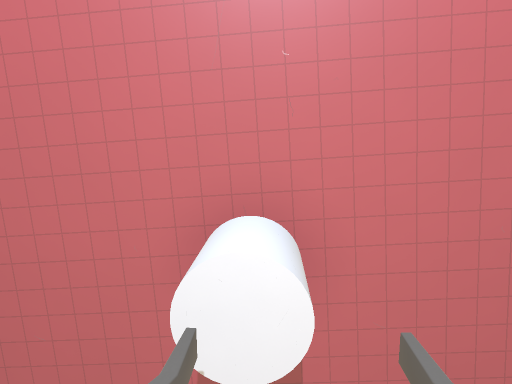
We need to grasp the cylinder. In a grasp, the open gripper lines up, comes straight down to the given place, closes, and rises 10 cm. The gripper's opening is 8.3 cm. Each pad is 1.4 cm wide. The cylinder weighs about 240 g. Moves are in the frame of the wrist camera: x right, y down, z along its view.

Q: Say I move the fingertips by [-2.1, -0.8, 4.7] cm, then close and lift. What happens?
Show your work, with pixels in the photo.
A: Open fingertips: [172, 291] and [323, 293]
Their height above the table: 4.4 cm
Way in: clear.
The fingers overlap it by 2.9 cm from their tips.
Width at the pads: 6.6 cm
Once gripped, the pads press on it head-on.
Weight: about 240 g
Center of mass: [247, 288], 0.1 cm horizontally from the middle of where it's gripped
The pads can hold that.
Answer: It's held firmly, and lifts cleanly.
